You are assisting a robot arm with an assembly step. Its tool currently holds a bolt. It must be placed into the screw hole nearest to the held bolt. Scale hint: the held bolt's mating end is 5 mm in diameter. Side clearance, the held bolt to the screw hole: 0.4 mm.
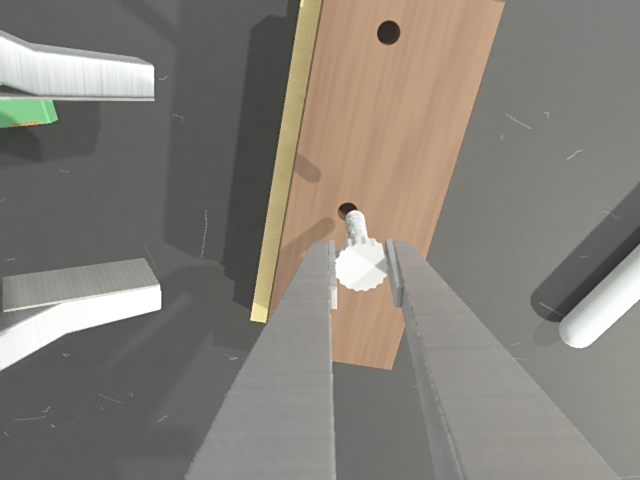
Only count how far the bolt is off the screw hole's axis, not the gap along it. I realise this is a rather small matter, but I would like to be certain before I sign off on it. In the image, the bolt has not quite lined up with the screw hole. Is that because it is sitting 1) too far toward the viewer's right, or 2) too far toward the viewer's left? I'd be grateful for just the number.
1
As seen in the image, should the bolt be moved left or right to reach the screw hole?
Left
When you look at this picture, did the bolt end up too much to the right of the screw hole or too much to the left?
right
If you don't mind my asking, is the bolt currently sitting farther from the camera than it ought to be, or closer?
closer
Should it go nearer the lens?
No
